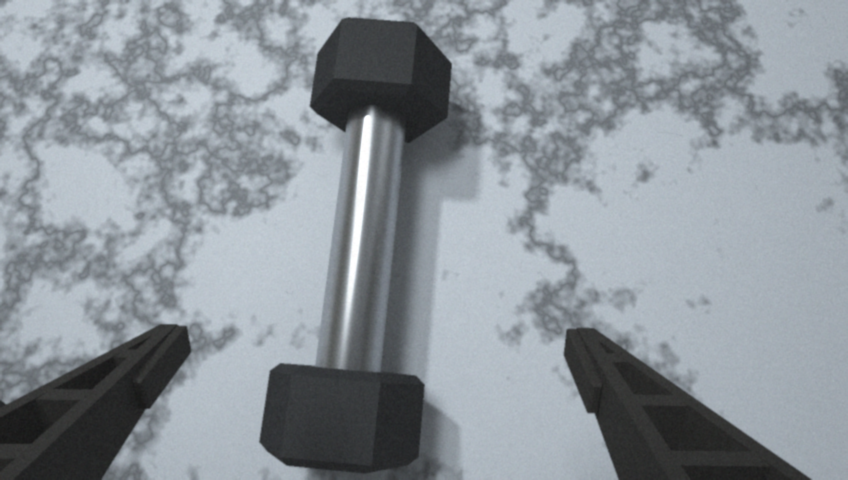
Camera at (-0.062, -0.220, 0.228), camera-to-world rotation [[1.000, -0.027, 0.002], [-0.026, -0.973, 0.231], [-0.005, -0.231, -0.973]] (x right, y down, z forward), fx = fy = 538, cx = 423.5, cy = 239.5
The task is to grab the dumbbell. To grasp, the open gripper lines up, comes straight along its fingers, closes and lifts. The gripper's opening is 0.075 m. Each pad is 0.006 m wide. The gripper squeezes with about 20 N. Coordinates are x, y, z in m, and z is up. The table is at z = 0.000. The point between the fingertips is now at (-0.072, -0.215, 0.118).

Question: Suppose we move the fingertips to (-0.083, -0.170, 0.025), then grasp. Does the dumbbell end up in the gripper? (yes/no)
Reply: yes

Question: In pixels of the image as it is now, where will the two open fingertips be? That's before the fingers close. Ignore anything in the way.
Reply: (273, 234) and (466, 236)

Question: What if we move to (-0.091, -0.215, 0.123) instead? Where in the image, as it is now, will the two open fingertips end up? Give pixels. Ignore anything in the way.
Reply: (78, 339) and (470, 342)

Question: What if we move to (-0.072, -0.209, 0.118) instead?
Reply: (192, 308) and (561, 311)
